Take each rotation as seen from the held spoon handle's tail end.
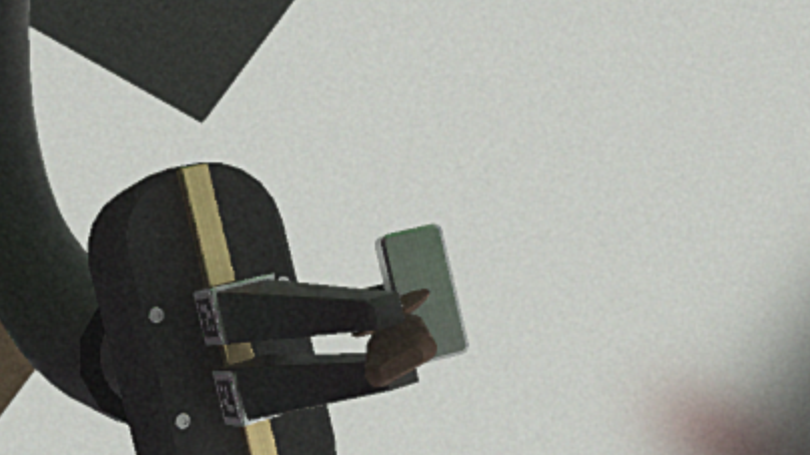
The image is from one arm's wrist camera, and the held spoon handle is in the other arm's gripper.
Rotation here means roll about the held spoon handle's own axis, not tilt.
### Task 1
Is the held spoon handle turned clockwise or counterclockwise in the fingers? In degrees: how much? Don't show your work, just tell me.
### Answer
clockwise, 16 deg
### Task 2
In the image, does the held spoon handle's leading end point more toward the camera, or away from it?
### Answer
toward
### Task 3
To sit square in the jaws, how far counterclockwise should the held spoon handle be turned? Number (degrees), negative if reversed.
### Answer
16
